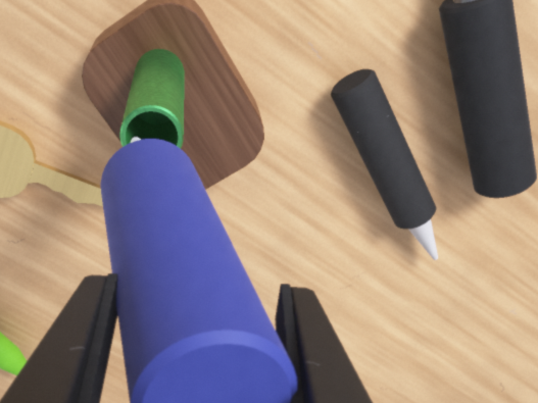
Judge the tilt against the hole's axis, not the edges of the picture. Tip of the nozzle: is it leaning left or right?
Left.
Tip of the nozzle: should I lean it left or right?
Right.
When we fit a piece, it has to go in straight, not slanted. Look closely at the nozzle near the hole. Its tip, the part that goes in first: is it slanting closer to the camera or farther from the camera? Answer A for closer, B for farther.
B
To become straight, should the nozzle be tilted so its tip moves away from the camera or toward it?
It should be tilted so its tip moves toward the camera.
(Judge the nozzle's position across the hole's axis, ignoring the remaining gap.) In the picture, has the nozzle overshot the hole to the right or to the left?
It has overshot to the left.
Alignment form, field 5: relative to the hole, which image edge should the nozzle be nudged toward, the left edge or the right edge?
Right edge
